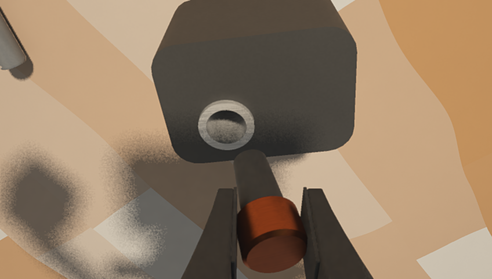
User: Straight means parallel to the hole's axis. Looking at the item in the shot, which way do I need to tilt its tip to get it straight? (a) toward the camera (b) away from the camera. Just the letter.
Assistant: b
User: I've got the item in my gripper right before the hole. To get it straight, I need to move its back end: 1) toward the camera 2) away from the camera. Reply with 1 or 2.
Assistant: 1
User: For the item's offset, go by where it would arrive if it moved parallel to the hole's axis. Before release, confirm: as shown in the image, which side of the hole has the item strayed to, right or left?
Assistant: Right
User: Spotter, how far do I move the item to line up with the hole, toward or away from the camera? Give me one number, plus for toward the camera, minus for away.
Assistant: +5.1 mm
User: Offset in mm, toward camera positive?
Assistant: -5.1 mm
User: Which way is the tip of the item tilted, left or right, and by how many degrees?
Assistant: Left, 11 degrees
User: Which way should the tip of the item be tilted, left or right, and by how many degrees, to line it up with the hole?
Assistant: Right, 11 degrees
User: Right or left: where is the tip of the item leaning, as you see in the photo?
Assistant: left
